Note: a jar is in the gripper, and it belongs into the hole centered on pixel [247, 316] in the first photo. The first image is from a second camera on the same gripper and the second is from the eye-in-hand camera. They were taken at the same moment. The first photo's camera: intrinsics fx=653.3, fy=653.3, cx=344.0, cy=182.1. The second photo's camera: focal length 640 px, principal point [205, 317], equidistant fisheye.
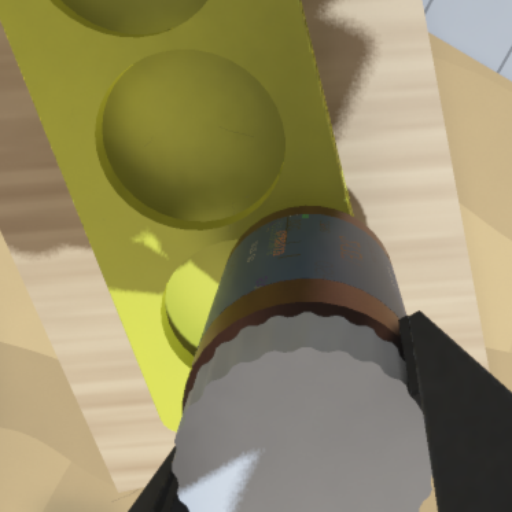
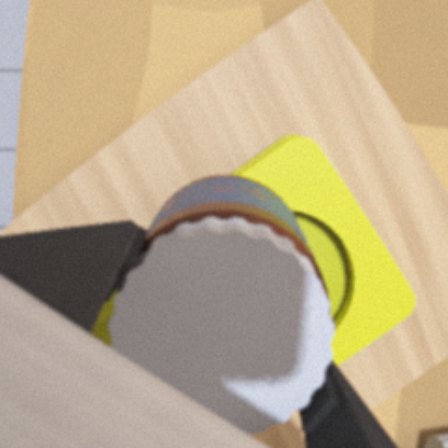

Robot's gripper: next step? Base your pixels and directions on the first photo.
Swing the jar's tail end 4.1° away from the viewer, pivoting on its leading end. Move the jar 16.4 mm to the left and 13.4 mm away from the viewer. Then guide it straight in.
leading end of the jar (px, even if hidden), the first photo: [309, 284]
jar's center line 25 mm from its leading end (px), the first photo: [308, 327]
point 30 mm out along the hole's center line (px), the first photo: [235, 382]
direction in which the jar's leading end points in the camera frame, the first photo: [-0.04, -0.27, 0.96]
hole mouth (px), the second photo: [280, 284]
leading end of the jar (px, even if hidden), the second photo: [225, 249]
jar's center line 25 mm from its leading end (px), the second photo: [224, 272]
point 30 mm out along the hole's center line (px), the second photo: [295, 314]
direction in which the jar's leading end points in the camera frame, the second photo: [0.04, -0.34, 0.94]
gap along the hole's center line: 2.6 mm
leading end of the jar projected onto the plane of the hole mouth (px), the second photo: [225, 247]
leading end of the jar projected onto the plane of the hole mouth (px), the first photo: [309, 279]
